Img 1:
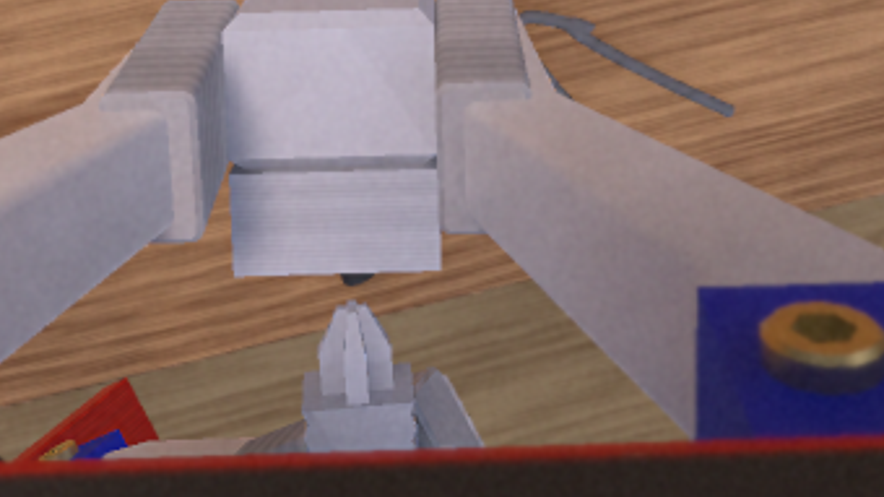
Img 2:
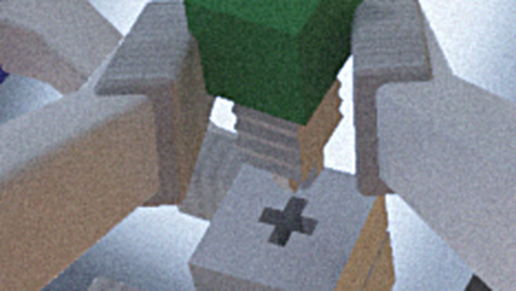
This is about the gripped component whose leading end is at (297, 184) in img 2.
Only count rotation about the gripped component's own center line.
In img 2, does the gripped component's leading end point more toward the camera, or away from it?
away

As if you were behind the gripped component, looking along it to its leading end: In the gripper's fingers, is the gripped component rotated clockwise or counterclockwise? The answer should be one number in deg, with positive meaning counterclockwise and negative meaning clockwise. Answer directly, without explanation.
-26
